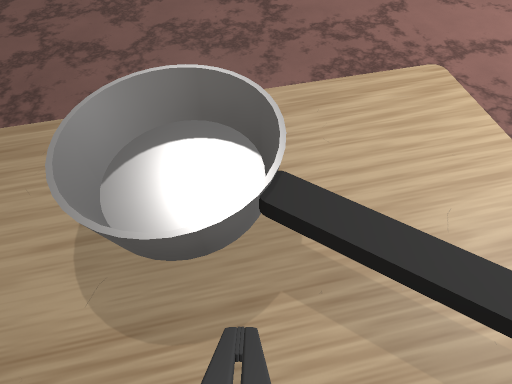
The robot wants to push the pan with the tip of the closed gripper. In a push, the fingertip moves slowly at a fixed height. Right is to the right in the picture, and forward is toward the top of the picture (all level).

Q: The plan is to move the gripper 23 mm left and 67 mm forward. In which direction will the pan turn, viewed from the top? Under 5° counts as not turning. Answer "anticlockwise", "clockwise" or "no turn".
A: no turn
